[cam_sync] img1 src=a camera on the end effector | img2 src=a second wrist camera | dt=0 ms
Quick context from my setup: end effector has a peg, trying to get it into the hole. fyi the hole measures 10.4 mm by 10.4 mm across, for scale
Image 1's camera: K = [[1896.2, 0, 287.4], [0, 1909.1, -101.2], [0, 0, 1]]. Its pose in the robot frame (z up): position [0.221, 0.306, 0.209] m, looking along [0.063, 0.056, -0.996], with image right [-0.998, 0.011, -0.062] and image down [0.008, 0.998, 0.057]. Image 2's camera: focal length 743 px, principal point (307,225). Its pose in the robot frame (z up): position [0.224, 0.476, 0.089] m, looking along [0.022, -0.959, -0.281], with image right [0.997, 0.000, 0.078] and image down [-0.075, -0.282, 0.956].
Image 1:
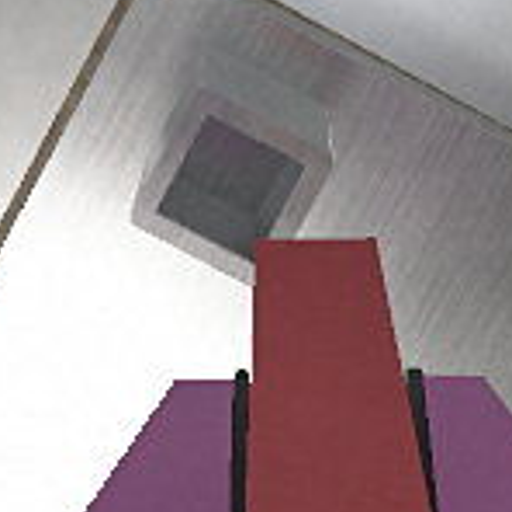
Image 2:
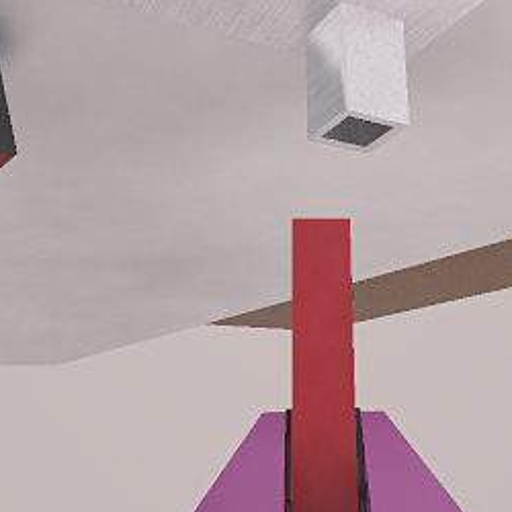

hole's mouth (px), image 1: (231,189)
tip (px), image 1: (316,297)
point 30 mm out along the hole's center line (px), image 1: (221,282)
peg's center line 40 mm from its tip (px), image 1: (330,486)
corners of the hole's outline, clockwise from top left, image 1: (208,115), (305,167), (253,263), (157,211)
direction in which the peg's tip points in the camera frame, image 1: [-0.01, -0.09, 1.00]
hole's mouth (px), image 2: (357,132)
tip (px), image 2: (320,226)
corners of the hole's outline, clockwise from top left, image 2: (320,137), (348,116), (395,127), (365,147)
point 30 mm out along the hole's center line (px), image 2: (363,283)
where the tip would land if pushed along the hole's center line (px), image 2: (318,123)
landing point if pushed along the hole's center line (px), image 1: (312,232)
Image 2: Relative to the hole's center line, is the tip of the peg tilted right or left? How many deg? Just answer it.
0°
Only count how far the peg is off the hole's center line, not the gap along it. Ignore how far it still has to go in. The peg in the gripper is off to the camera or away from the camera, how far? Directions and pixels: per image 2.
To the camera, 4.6 mm.
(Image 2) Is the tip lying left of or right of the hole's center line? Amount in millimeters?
left, 7.4 mm
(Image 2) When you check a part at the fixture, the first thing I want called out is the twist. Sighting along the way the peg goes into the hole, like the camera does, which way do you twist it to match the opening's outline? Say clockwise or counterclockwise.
clockwise
